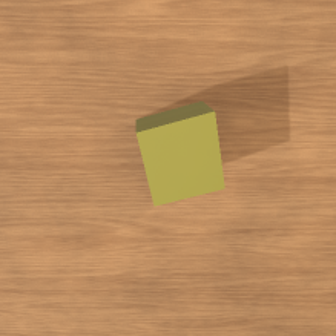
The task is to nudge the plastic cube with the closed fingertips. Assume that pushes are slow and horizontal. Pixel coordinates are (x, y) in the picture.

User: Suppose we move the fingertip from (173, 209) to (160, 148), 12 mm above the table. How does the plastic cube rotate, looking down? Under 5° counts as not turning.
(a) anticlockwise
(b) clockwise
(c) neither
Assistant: b
